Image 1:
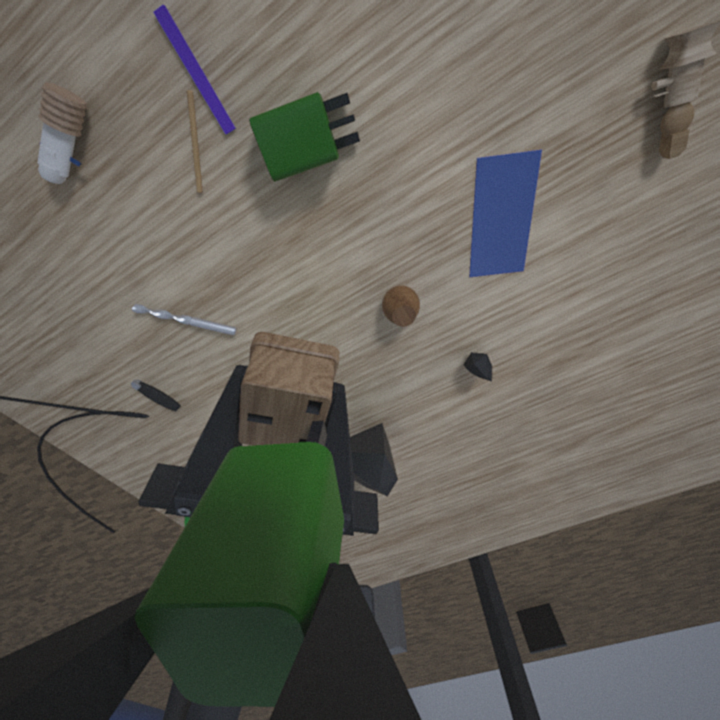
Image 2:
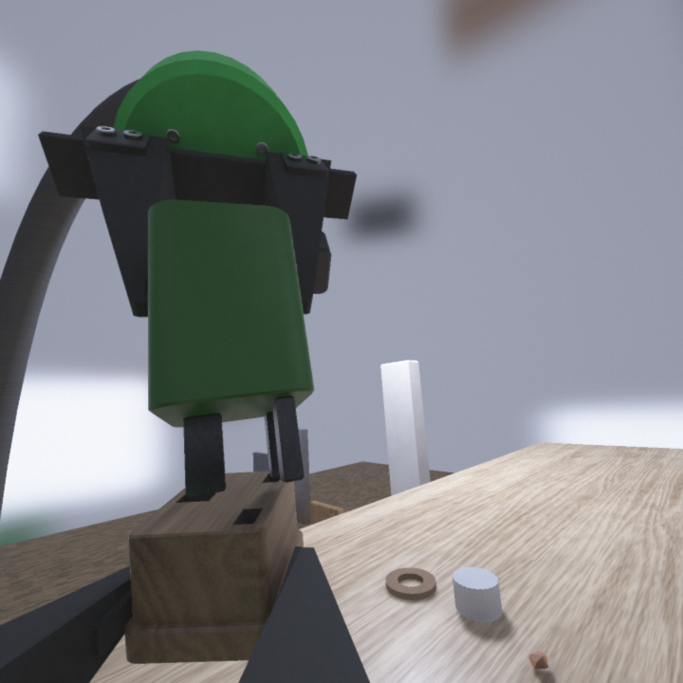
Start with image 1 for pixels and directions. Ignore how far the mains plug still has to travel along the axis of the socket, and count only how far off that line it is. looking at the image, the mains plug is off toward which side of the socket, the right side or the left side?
the right side
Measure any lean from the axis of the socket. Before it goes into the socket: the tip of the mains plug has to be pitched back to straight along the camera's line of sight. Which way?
Toward the lens
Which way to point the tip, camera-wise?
Toward the camera.
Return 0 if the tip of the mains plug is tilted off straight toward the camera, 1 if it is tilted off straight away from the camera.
1
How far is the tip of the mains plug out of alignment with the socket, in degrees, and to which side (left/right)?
6.1 degrees, right
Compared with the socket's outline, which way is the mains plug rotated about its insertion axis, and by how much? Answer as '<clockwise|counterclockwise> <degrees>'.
counterclockwise 21.6
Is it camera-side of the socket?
No.
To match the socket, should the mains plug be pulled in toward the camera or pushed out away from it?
Pulled in
